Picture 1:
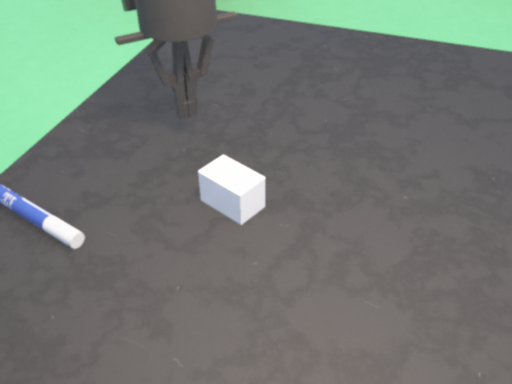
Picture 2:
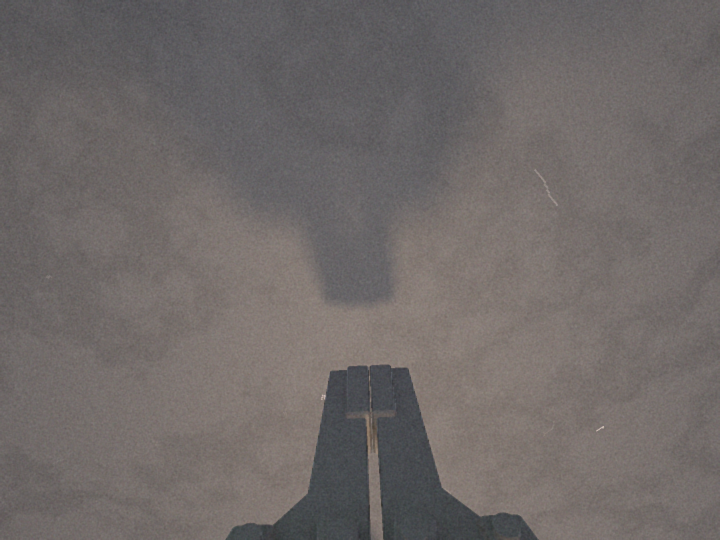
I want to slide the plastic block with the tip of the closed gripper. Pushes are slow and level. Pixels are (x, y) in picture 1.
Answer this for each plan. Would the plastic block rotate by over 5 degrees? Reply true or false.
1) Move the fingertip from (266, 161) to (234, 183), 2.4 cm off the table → false
